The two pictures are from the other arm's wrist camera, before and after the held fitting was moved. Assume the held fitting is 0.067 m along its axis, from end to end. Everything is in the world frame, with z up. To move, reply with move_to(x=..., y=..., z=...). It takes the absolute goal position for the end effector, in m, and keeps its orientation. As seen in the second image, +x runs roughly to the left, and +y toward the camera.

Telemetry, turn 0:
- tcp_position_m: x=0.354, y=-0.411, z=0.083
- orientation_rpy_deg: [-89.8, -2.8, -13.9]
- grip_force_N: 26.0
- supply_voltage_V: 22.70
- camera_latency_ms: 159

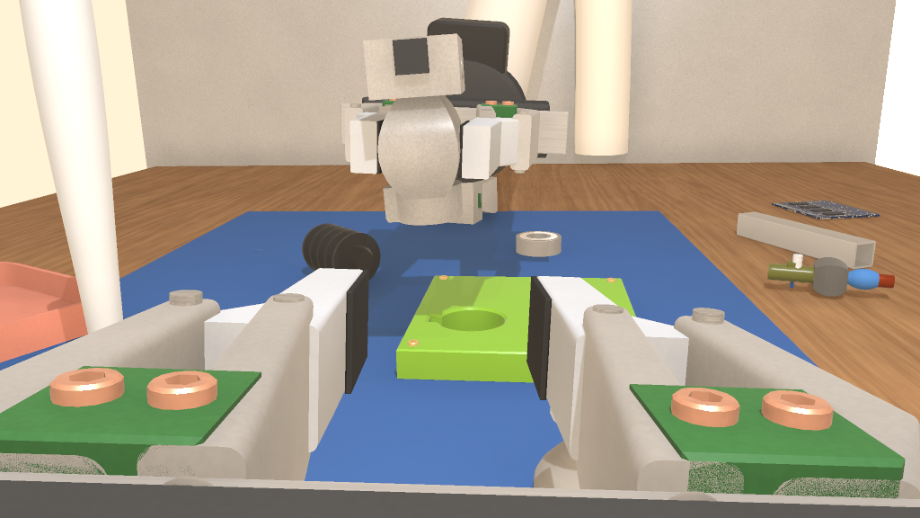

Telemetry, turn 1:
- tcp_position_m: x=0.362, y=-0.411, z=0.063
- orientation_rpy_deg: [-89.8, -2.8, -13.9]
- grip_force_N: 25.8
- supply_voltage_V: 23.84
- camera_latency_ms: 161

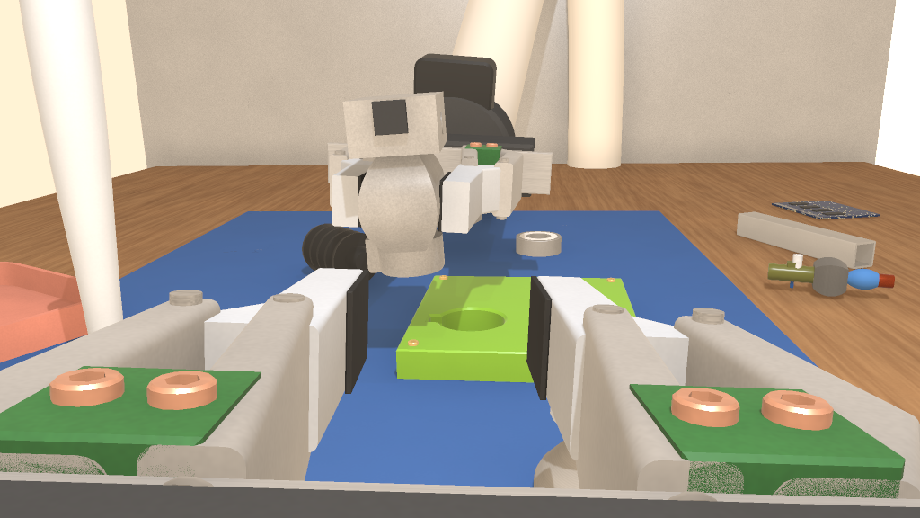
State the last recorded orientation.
[-89.8, -2.8, -13.9]

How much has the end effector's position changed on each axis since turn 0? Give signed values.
x=0.008, y=0.000, z=-0.020

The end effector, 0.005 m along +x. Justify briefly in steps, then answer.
Now at x=0.362, y=-0.411, z=0.063
Move by x=0.005, y=0.000, z=0.000
x: 0.362 + 0.005 = 0.367
y: -0.411 + 0.000 = -0.411
z: 0.063 + 0.000 = 0.063
Answer: move_to(x=0.367, y=-0.411, z=0.063)

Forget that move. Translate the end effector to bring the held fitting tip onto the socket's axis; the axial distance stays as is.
move_to(x=0.338, y=-0.414, z=0.063)
